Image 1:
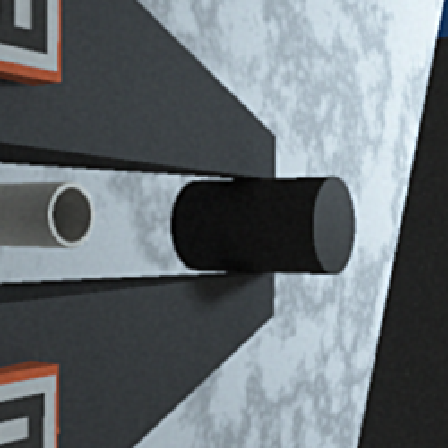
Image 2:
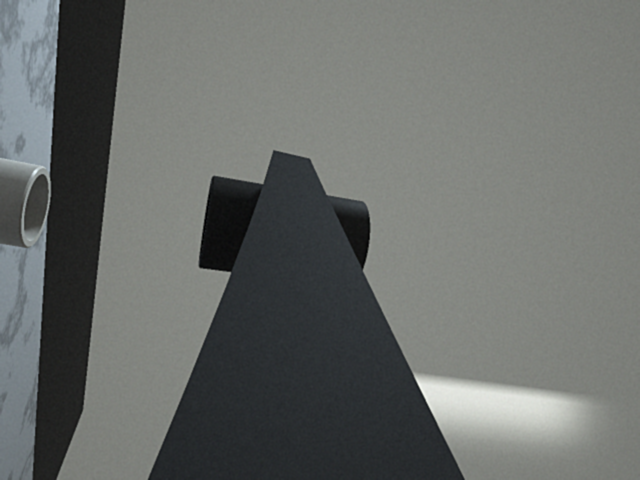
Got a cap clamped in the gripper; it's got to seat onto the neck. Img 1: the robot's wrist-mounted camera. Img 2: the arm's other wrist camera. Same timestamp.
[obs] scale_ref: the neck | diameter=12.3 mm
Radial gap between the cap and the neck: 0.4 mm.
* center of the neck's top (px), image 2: [37, 207]
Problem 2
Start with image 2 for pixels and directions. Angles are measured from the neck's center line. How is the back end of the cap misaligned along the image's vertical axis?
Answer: Tilted up
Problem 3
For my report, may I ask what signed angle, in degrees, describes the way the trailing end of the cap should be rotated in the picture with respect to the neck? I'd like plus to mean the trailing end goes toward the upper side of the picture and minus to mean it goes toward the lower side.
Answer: -2.0°
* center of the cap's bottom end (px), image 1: [195, 225]
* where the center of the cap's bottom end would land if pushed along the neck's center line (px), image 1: [90, 224]
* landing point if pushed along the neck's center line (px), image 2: [48, 192]
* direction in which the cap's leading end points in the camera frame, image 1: [-0.87, -0.01, 0.49]
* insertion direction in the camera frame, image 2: [-0.96, -0.18, -0.23]
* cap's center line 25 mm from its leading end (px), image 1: [327, 225]
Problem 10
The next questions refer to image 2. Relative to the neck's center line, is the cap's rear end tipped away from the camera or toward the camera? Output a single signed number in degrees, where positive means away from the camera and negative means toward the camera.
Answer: 1.2
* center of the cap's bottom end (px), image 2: [205, 221]
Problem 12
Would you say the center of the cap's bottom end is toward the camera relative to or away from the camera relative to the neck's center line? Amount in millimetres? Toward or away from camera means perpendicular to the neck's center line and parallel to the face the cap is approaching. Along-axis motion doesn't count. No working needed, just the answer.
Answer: away, 4.4 mm
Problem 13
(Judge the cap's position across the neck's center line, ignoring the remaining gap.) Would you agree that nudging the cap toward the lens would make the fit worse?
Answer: No
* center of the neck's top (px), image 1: [72, 215]
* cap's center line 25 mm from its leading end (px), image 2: [346, 242]
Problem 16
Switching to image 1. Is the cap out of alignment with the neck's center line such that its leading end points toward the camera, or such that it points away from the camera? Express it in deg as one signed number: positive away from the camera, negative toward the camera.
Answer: -2.3
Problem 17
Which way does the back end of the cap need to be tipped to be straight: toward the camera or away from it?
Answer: The back end needs to be tipped toward the camera.
